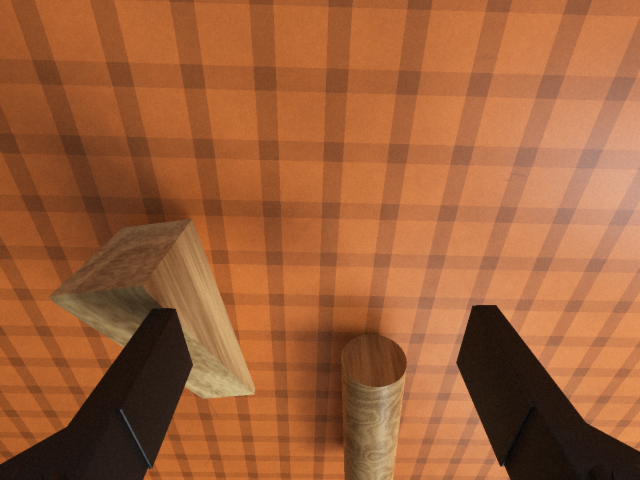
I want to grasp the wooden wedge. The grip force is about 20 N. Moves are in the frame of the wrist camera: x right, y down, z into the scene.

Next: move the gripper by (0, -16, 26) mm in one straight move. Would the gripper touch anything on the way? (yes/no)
yes
